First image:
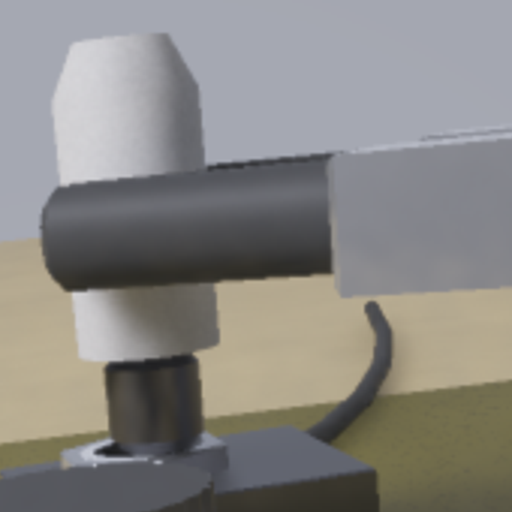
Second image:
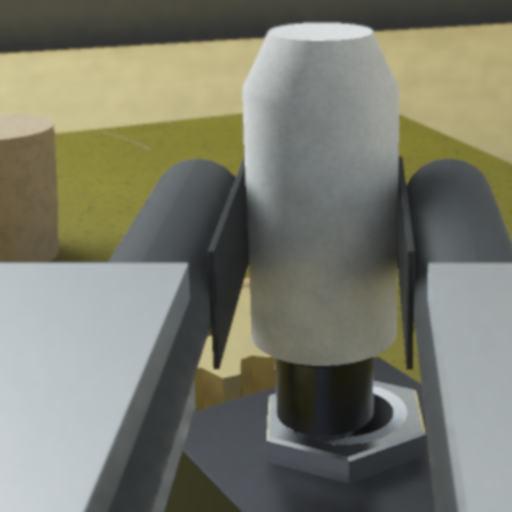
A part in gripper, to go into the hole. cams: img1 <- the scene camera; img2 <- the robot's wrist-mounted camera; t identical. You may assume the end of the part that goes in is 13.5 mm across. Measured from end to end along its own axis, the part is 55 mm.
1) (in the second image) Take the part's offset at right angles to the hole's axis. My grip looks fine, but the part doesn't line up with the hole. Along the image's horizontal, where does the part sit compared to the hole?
To the left of it.

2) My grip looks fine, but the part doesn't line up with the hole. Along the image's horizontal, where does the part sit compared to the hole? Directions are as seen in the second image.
To the left of it.

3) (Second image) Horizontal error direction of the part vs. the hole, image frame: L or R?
L

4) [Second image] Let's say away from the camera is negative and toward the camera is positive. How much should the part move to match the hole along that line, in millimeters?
-3.5 mm

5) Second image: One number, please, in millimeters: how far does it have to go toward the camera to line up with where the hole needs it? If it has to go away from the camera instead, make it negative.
-3.5 mm
